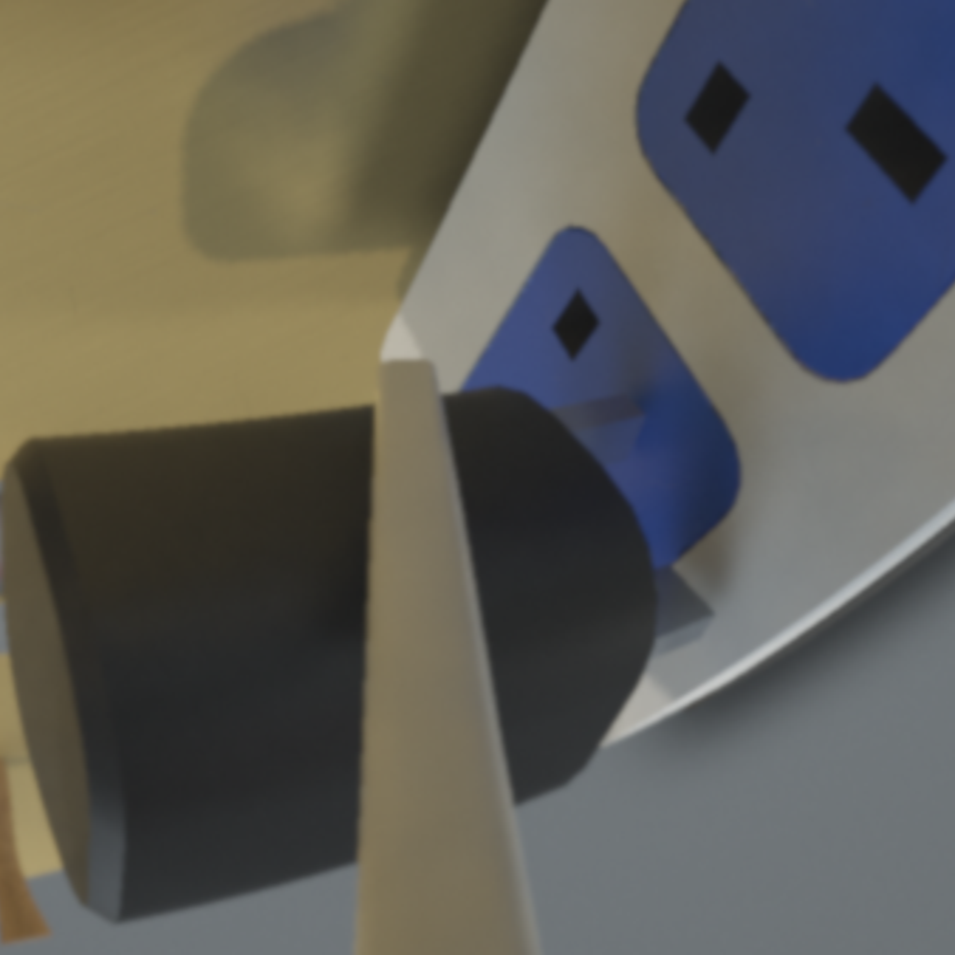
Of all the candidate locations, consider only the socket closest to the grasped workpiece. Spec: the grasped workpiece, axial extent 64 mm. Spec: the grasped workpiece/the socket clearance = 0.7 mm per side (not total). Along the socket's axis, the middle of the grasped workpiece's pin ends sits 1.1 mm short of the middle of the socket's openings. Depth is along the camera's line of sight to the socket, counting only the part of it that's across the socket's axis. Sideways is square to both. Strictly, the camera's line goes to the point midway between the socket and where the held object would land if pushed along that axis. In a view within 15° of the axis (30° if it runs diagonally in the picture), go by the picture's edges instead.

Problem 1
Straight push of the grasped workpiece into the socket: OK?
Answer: Not yet. Swing the grasped workpiece's back end 2.7° toward the bottom of the picture, pivoting on its tip. Turn it 18.2° clockwise, as seen from its back end. Shift the grasped workpiece 14.9 mm toward the top of the picture and 7.7 mm away from the viewer. Then push it straight in.

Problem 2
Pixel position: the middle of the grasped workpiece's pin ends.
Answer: [646, 554]

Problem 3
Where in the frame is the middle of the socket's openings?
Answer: [573, 444]

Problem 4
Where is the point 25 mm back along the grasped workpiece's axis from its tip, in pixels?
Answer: [453, 614]

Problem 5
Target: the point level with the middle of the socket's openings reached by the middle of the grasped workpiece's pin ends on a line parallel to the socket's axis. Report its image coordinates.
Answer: [653, 551]

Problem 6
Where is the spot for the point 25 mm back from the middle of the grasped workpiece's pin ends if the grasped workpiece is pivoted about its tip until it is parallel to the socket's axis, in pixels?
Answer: [452, 626]

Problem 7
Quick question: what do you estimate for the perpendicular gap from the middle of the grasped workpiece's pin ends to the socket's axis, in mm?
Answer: 16.8
